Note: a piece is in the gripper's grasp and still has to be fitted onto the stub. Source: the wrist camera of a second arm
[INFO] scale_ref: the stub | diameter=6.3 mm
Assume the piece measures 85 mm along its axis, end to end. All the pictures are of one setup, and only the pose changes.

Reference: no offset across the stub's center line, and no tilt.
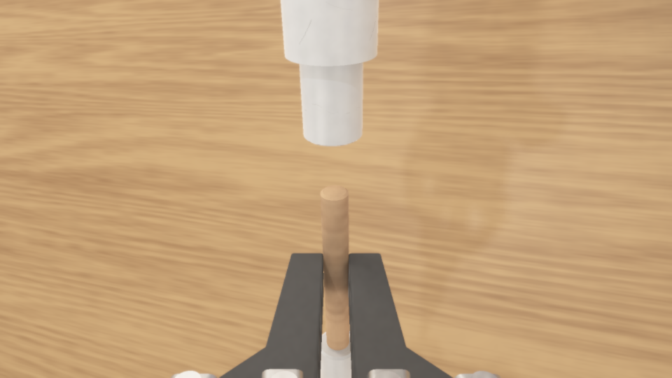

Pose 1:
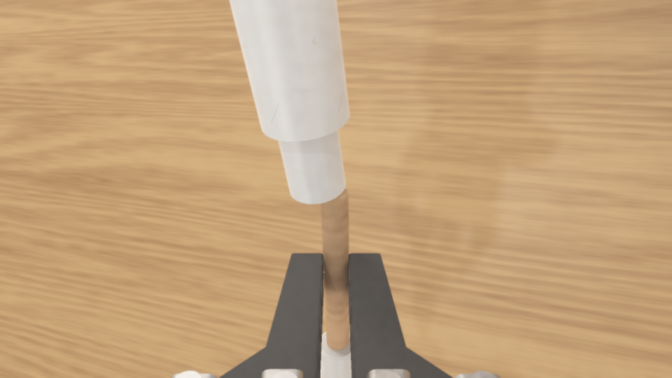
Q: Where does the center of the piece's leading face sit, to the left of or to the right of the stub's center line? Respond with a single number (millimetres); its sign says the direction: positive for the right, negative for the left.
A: -3.5

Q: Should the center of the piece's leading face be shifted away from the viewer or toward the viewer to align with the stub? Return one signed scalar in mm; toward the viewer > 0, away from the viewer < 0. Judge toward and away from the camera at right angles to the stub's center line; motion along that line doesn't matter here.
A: -2.3

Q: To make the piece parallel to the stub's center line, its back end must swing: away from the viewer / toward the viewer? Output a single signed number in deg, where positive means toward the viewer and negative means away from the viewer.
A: -5

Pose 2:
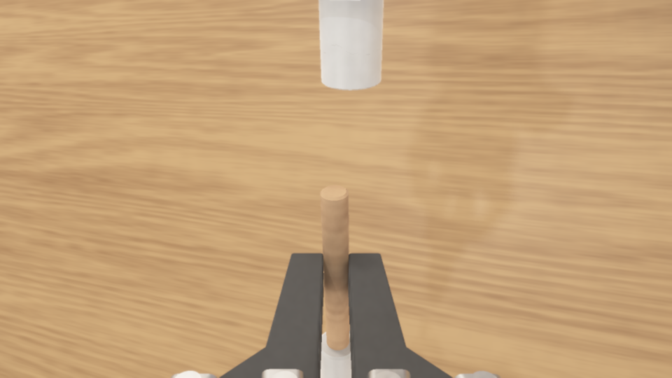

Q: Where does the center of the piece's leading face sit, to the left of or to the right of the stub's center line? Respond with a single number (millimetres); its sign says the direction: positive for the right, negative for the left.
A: 3.9

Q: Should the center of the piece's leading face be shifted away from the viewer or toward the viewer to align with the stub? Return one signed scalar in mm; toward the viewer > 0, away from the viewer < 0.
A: 4.4

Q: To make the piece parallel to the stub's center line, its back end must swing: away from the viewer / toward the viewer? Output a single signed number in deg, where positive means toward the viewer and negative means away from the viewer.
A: 0

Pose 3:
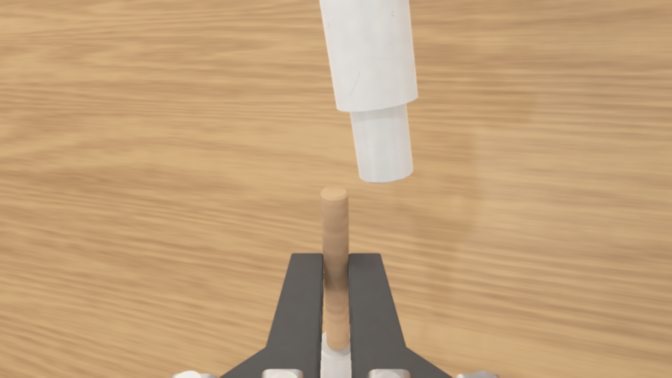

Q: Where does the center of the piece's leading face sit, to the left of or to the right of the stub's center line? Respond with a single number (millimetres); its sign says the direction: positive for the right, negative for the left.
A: 11.5

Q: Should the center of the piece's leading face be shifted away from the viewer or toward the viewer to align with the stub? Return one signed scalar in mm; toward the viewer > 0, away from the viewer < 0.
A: 3.9

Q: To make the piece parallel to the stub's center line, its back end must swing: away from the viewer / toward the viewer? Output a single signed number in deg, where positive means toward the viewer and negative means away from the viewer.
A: 9

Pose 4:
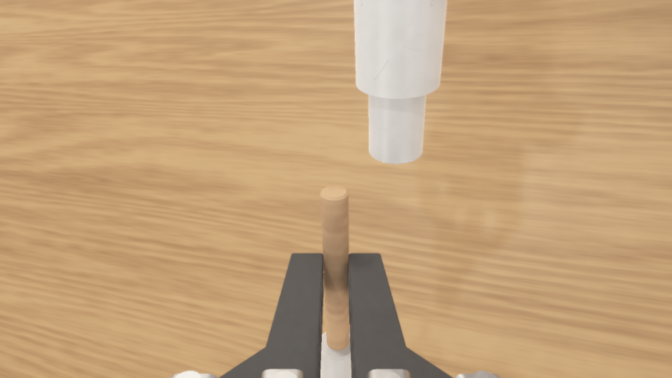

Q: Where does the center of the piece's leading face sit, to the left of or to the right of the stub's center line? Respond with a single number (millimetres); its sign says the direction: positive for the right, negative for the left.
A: 13.6

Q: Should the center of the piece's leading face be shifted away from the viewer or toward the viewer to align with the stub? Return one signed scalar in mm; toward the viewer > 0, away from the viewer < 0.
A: 8.2

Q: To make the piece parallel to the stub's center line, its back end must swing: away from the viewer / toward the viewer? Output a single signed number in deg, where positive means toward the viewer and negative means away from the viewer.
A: -4

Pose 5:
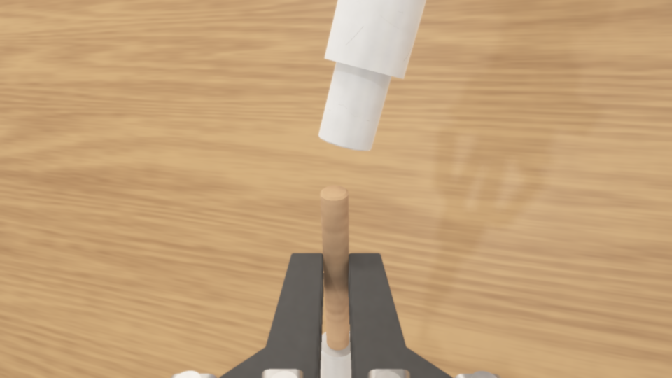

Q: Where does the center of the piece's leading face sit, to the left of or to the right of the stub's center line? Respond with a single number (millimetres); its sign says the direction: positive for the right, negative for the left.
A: 2.5

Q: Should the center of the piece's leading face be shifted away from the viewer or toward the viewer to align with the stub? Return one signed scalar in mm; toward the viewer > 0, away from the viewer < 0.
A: 5.2

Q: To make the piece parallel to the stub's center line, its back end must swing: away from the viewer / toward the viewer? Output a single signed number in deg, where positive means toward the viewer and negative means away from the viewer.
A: 14

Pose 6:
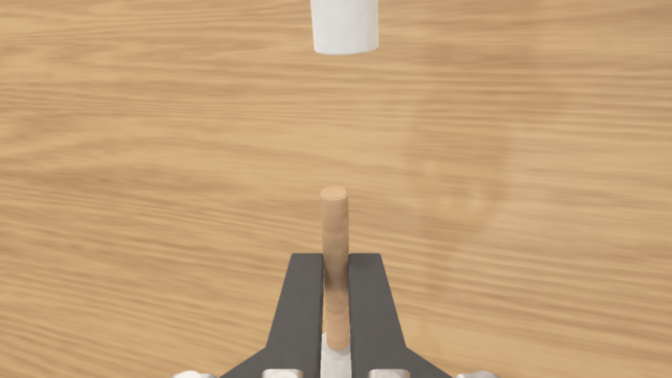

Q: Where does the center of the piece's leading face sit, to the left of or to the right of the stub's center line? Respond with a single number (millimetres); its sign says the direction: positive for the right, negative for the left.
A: 2.9

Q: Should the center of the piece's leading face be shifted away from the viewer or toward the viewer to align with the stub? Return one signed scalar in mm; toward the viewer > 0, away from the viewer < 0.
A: 1.5

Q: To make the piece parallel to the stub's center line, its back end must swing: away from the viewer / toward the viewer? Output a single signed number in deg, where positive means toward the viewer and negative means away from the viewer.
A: 3

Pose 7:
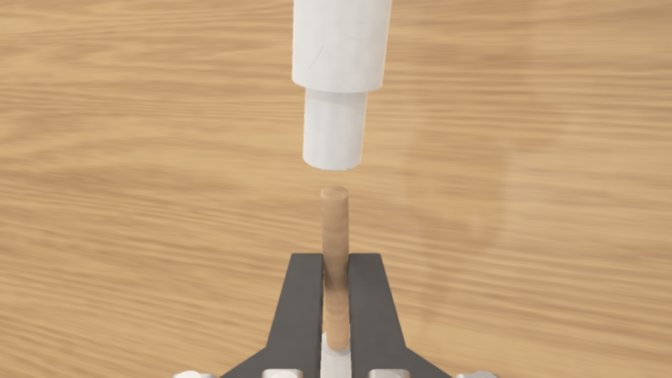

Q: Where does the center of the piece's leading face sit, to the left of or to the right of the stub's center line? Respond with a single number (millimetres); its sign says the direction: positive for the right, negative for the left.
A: -0.3

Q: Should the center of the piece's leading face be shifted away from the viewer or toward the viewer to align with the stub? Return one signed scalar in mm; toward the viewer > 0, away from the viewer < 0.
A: -1.6

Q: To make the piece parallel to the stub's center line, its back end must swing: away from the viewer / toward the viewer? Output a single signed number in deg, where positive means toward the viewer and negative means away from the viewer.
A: 4
